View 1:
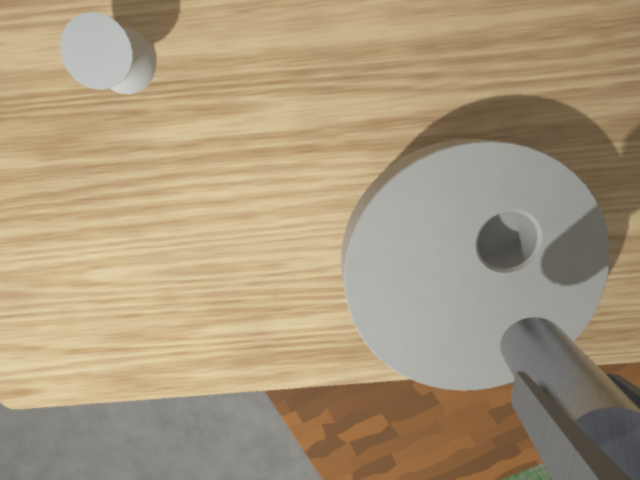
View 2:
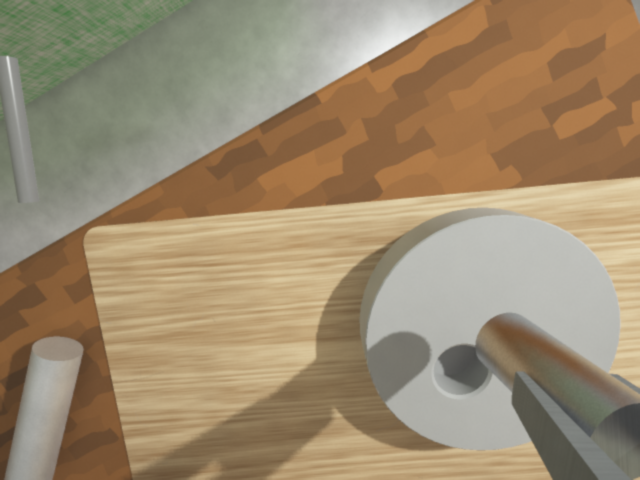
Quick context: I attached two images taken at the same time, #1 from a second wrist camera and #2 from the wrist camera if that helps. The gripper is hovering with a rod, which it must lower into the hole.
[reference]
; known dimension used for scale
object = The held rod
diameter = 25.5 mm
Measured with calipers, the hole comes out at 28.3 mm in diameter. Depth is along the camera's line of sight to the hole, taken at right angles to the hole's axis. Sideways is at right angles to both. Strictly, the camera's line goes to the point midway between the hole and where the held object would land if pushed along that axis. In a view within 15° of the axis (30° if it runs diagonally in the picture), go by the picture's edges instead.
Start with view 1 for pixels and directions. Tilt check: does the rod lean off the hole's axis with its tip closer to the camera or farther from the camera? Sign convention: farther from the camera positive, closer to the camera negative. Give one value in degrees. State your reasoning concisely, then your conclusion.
If it were straight, the rod would be seen about 38° from end-on
It's seen about 32° from end-on
Its rear end leans 38 - 32 = 6° closer to the camera, so its tip points farther from the camera
Answer: 6
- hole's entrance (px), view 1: (508, 241)
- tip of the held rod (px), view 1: (532, 346)
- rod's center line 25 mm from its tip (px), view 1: (557, 378)
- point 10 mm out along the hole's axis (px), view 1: (518, 247)
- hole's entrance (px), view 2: (462, 371)
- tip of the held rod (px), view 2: (504, 341)
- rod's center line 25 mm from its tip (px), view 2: (544, 374)
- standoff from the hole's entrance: 37.1 mm
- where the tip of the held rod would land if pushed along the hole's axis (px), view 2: (472, 308)
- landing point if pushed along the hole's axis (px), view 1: (495, 309)
